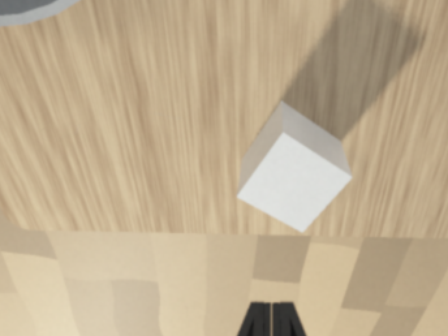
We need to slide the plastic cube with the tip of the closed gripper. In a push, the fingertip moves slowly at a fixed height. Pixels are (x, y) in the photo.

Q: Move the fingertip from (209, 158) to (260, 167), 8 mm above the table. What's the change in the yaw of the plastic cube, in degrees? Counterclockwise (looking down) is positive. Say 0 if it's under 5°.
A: 22
